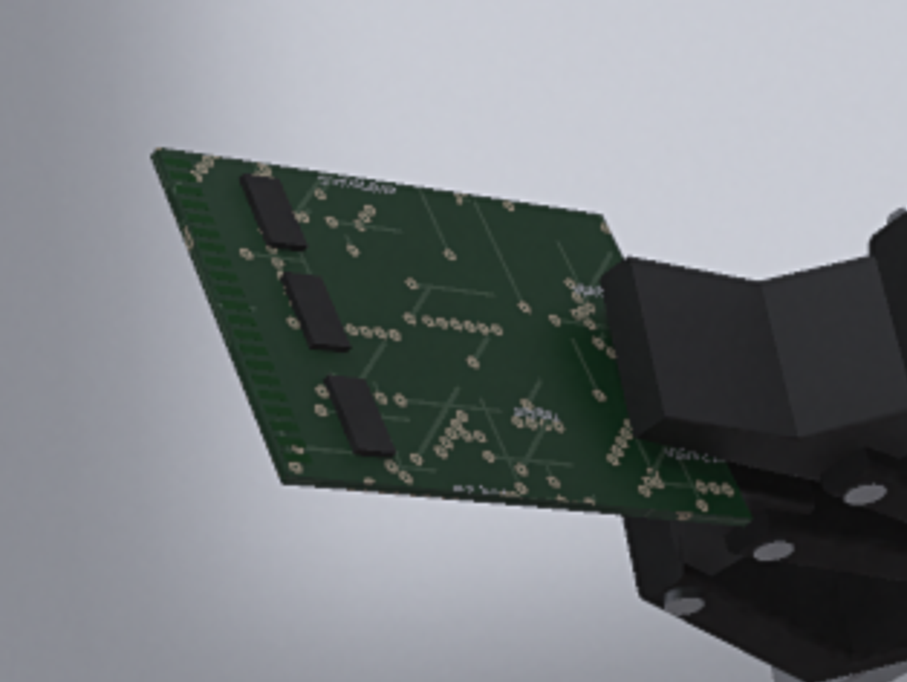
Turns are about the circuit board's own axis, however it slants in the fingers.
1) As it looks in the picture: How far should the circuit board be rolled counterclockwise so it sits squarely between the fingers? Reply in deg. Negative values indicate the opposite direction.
-9
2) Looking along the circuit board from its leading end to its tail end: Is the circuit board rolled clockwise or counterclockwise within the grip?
Counterclockwise
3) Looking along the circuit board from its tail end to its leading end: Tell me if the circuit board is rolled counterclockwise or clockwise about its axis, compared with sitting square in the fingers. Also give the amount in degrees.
Clockwise, 9°
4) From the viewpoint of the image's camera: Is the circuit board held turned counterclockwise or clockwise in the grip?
Counterclockwise
